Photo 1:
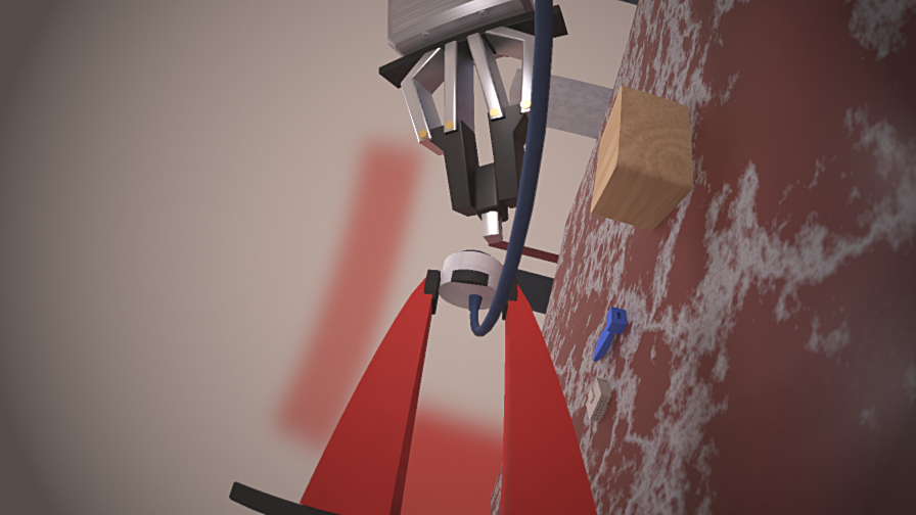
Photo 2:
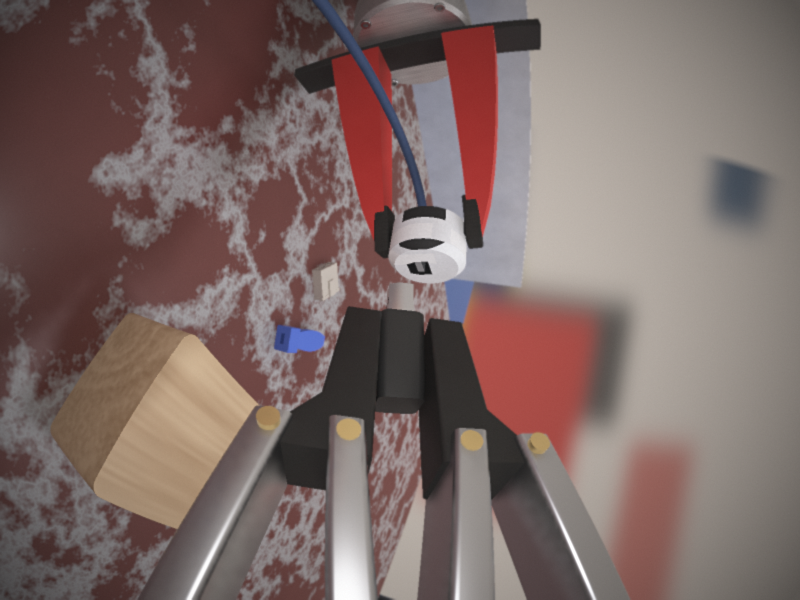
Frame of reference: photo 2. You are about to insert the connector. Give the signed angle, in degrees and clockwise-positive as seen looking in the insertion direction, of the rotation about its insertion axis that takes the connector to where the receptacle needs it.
-24°
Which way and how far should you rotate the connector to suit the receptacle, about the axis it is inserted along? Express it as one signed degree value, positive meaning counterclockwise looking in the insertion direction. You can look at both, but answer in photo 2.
+24°
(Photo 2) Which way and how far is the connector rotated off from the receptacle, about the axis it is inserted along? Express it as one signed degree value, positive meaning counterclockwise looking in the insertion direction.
-24°
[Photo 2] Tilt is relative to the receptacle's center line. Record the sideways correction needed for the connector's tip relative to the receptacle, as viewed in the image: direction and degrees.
Right, 6°
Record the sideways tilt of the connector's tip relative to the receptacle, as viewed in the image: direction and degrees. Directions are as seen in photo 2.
Left, 6°
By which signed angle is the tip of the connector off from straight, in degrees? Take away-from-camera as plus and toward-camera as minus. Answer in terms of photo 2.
+9°
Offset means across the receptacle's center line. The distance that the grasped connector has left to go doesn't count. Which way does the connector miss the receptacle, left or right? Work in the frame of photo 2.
left
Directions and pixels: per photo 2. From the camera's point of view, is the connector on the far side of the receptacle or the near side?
The near side
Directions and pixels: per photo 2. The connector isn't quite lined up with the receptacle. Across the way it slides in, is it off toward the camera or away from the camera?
toward
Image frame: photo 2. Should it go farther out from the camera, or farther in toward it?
Farther out from the camera, 3.9 mm.
